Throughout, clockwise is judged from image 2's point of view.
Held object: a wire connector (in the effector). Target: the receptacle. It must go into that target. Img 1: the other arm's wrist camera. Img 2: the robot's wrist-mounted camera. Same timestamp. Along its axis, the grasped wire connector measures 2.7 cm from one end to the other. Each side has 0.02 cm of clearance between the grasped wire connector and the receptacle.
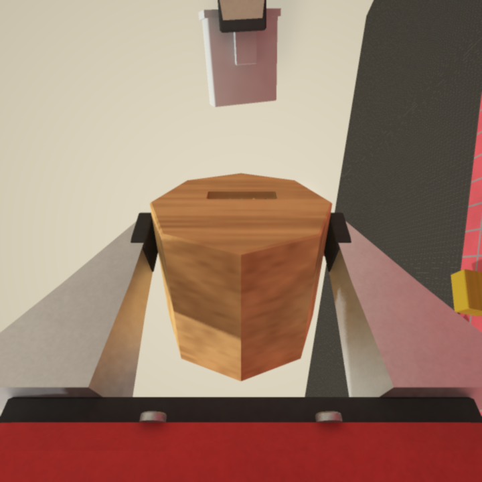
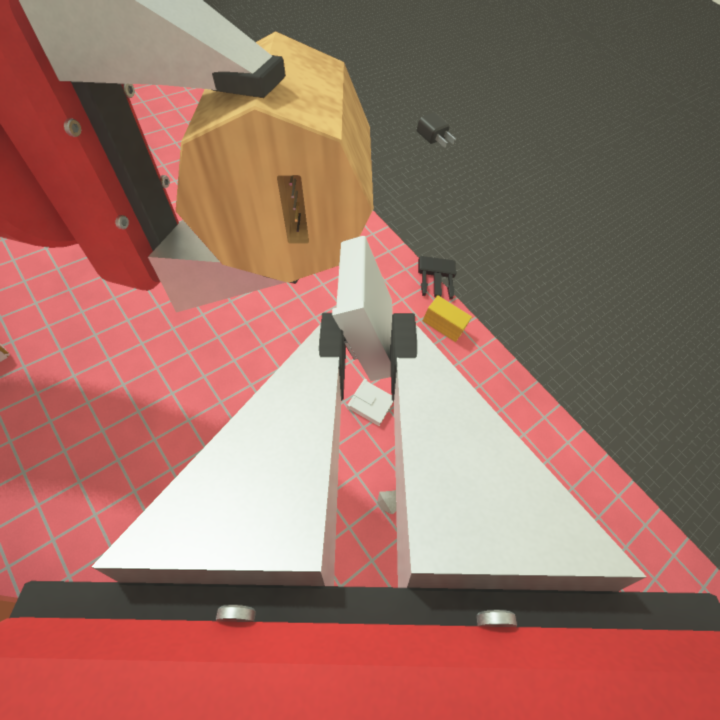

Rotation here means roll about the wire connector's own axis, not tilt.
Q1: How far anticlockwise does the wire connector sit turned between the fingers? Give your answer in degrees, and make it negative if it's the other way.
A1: 20
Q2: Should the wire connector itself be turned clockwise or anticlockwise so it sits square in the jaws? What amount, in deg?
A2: Clockwise, 20 degrees
